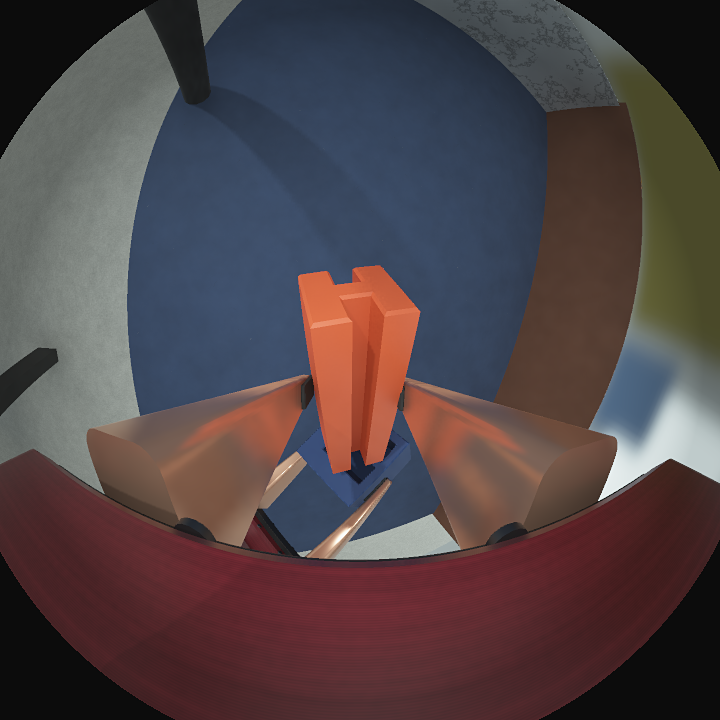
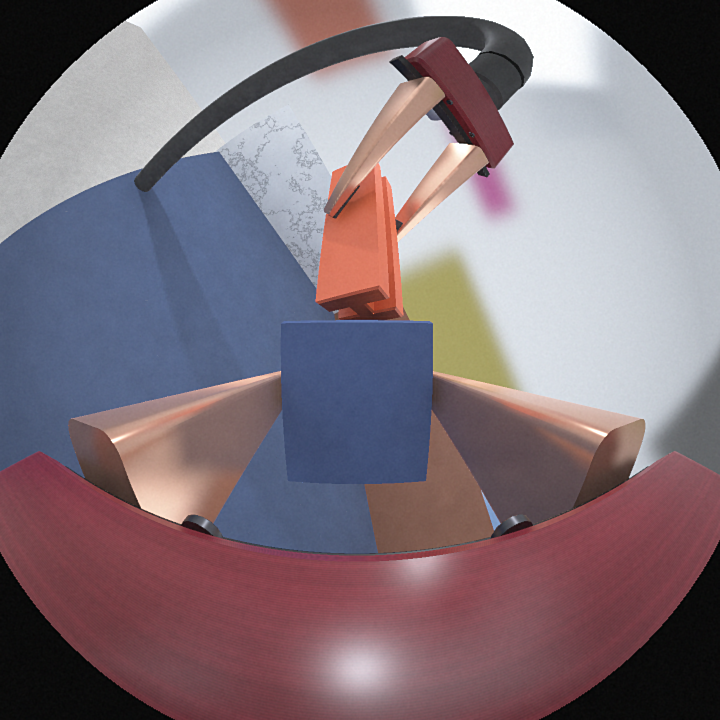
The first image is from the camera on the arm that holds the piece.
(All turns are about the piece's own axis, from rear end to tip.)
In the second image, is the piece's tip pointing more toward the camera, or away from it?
Toward
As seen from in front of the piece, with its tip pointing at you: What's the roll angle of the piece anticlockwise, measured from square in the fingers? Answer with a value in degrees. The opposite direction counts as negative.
-17
